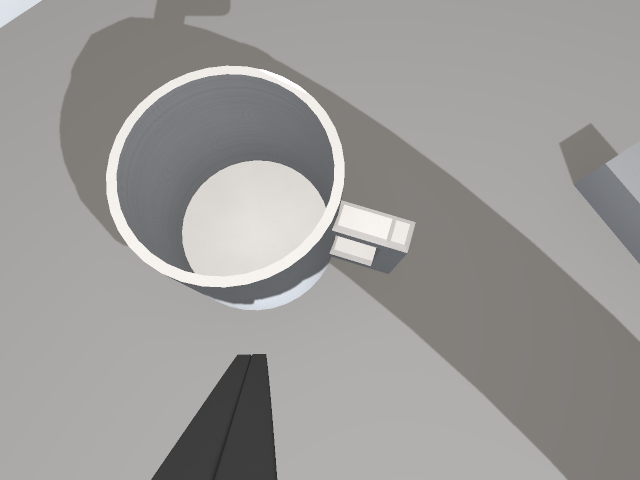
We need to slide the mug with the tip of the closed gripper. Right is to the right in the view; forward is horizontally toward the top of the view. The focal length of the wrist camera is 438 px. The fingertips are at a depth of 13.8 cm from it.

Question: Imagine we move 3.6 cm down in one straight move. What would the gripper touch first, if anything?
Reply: Nothing

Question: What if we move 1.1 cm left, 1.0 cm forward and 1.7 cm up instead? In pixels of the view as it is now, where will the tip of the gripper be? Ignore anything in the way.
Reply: [206, 344]

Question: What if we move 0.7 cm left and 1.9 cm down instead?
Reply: [240, 373]

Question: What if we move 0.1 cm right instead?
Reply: [255, 376]

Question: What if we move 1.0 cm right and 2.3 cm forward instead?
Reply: [287, 301]
